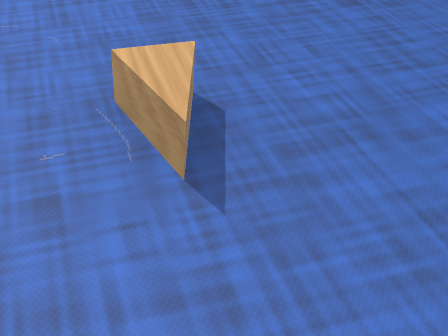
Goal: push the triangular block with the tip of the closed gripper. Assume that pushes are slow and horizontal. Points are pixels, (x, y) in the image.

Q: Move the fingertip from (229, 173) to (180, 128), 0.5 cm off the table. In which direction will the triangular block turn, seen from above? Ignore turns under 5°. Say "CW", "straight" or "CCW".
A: CW
